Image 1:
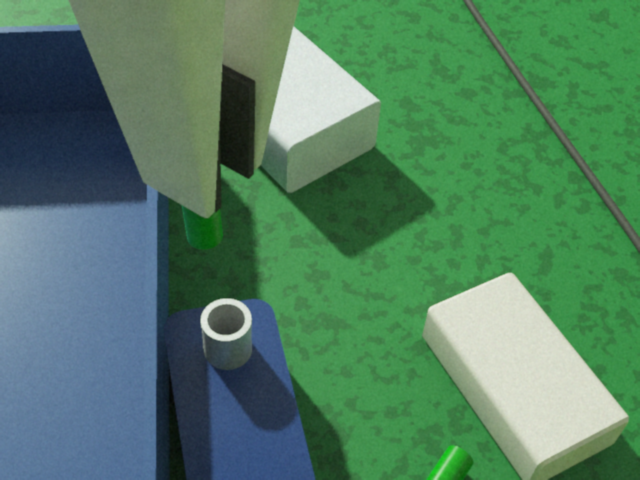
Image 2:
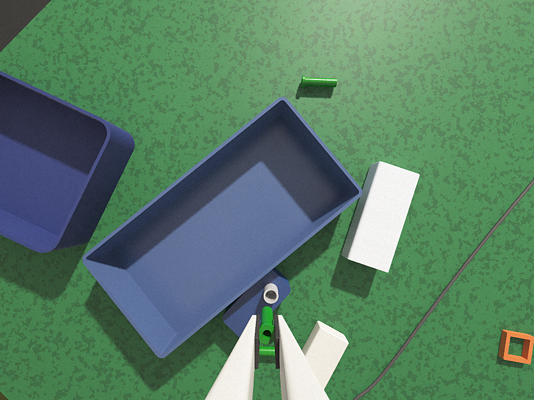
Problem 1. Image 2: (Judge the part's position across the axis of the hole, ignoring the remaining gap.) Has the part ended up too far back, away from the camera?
No
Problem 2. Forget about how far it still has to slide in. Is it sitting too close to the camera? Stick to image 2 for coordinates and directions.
Yes
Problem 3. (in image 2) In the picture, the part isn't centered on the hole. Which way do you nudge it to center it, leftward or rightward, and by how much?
Rightward, 2.9 mm
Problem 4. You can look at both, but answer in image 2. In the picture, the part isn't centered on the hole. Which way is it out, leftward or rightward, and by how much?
Leftward, 2.9 mm
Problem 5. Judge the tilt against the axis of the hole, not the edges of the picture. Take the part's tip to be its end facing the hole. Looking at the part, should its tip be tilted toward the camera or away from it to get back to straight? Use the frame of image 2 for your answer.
toward
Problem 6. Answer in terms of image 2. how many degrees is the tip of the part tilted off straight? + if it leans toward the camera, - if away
-3°
